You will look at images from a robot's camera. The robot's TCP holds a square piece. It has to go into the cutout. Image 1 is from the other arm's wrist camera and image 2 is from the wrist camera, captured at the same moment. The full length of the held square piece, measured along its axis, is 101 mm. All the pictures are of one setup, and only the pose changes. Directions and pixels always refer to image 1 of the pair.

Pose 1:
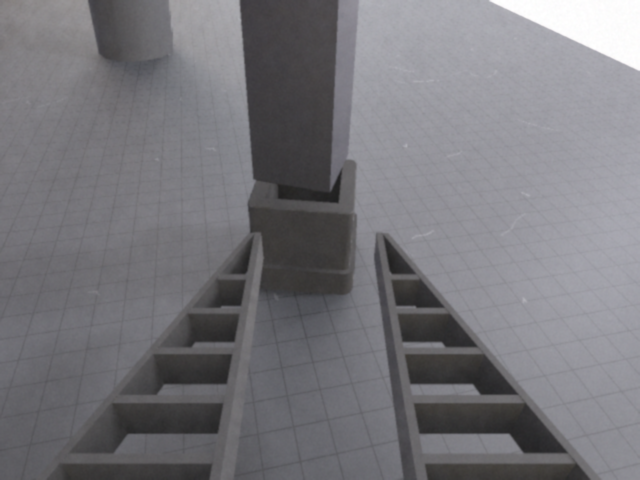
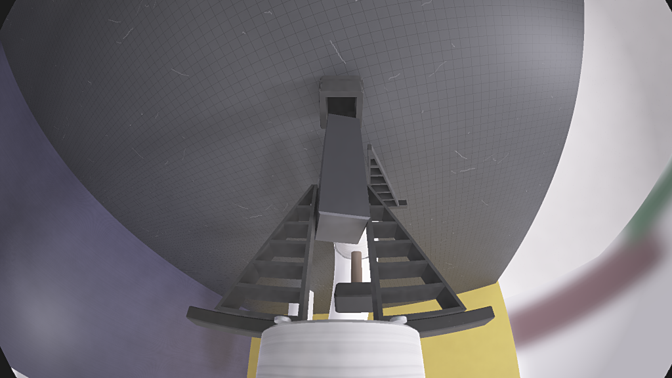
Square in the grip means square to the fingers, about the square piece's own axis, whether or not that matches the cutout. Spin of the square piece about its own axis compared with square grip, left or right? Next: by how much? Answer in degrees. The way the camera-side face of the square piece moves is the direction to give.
10° left

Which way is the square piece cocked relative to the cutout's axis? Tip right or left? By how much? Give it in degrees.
0°

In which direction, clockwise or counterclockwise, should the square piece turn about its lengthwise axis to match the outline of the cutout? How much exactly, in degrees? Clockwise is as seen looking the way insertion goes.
10° counterclockwise

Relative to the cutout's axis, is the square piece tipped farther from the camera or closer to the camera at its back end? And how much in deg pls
0°
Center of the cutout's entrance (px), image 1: x=305, y=181
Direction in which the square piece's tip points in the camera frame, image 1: [-0.02, 0.77, 0.63]

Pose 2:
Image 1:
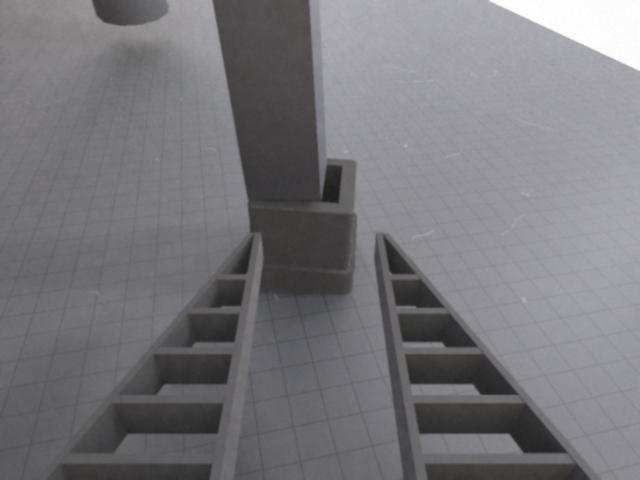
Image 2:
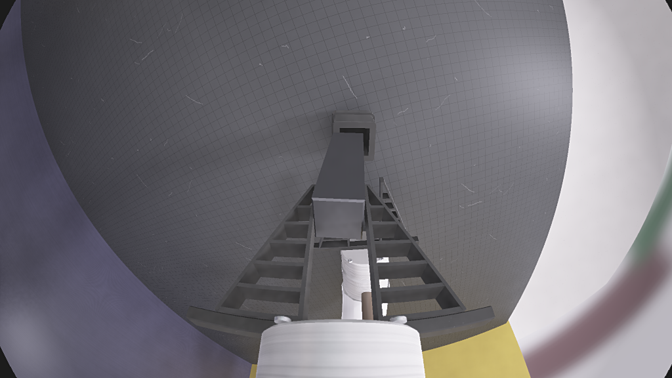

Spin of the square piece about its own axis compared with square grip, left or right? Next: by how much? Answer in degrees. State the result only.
0°

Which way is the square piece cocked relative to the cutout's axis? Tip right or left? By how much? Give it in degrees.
4° right

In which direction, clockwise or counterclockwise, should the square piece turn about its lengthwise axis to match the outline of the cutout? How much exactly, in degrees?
0°

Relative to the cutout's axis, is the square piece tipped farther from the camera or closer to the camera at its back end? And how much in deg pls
0°
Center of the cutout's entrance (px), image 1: x=305, y=181
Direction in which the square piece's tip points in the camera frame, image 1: [0.05, 0.78, 0.63]

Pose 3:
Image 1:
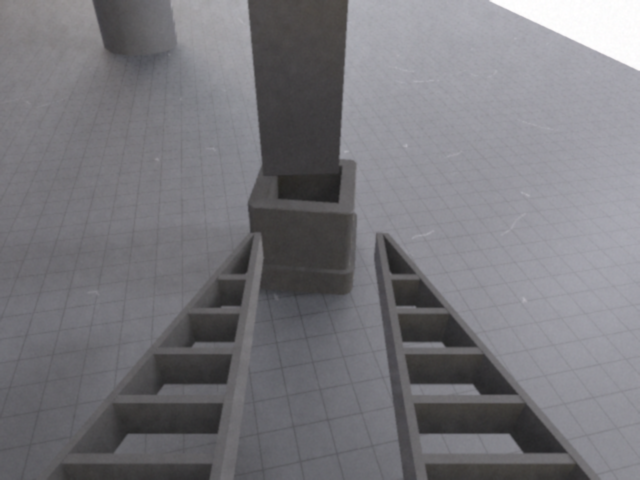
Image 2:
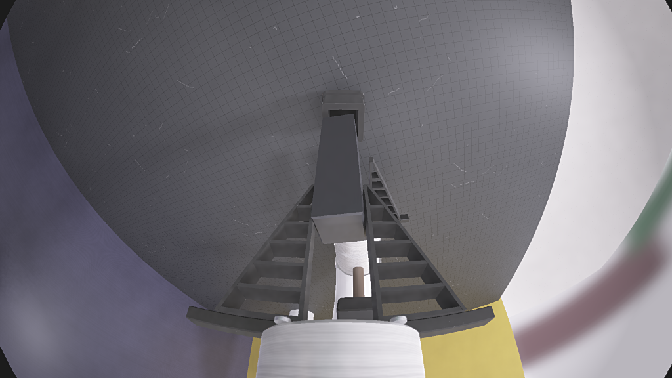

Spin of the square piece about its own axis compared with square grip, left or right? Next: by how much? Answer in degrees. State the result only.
9° right

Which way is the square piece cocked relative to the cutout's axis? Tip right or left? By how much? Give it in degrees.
1° right

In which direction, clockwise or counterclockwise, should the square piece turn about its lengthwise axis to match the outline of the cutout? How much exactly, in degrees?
9° clockwise

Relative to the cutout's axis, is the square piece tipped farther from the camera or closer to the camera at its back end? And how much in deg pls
6° closer
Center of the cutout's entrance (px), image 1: x=305, y=181
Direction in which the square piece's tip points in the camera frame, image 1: [-0.01, 0.70, 0.71]

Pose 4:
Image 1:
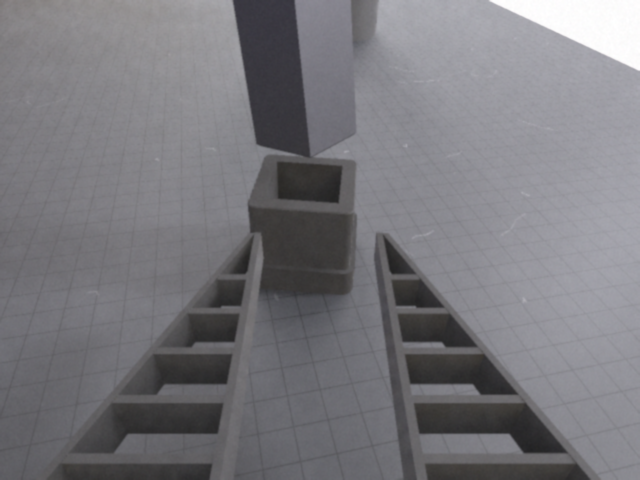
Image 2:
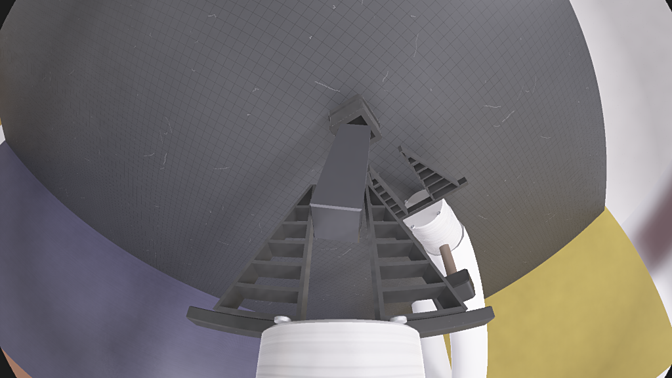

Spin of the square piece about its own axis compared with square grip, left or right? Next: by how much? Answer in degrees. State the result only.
0°

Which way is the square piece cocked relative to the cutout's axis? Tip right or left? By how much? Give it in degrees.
6° right

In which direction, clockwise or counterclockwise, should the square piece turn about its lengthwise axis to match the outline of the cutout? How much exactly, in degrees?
34° counterclockwise

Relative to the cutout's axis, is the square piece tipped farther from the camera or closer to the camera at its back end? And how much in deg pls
7° farther
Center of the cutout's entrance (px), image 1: x=305, y=181
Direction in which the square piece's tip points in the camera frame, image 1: [0.09, 0.84, 0.53]
